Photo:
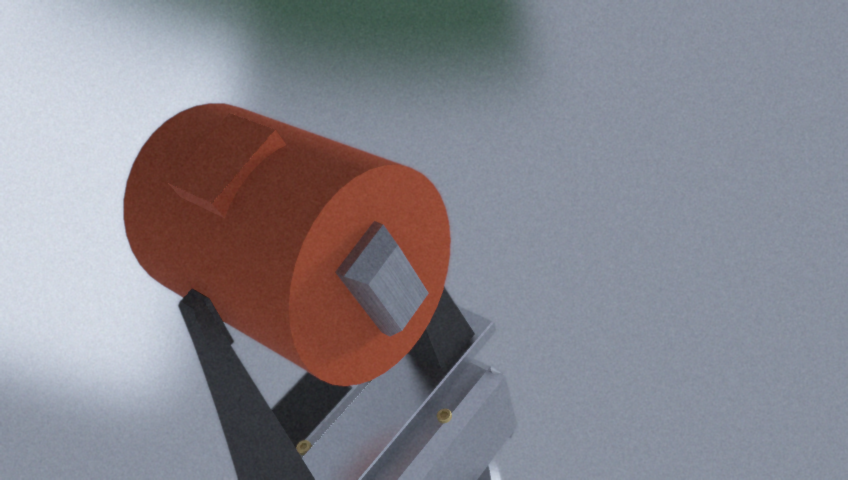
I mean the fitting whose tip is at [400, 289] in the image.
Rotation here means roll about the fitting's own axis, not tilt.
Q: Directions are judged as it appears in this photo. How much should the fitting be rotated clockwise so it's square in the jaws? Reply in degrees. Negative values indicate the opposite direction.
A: 12

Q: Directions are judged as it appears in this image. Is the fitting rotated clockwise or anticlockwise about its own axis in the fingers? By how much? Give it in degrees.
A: 12 degrees anticlockwise

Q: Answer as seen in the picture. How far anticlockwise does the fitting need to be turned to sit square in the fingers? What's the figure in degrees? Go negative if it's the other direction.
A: -12

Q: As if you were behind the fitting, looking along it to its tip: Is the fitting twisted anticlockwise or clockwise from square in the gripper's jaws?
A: clockwise
